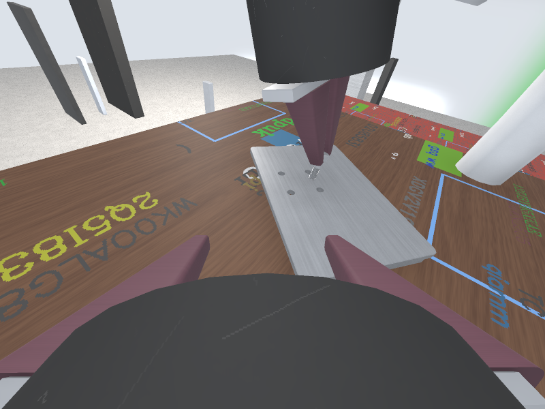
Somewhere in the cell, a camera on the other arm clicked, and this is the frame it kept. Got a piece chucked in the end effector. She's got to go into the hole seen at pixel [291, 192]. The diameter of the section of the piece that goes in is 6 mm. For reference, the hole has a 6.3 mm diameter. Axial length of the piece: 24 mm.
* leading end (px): [311, 178]
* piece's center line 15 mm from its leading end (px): [319, 163]
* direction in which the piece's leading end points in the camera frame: [-0.31, 0.78, 0.54]
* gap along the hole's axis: 2.0 mm
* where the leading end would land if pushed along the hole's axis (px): [311, 180]
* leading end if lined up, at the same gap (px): [291, 190]
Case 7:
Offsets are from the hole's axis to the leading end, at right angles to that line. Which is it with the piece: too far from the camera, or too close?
Too far from the camera, 23.5 mm.
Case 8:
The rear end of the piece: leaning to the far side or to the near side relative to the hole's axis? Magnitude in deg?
10.2° to the far side
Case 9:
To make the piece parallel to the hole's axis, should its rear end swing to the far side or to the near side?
near side
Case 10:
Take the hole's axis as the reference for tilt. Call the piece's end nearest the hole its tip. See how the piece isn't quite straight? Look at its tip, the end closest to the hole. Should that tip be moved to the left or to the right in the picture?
Right
